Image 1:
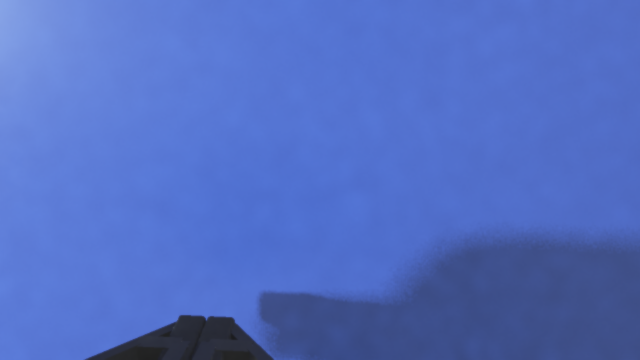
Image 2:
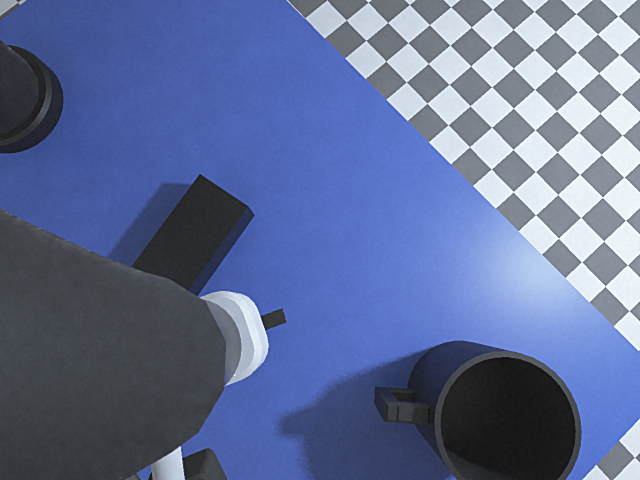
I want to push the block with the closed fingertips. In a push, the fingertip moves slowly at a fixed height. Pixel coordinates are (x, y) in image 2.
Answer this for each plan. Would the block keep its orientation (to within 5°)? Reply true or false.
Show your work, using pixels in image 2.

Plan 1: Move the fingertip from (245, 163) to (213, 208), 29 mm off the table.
Center of mass: (194, 242)
The line of the push goes through the center of mass.
That leaves almost no lever to turn it.
Answer: true
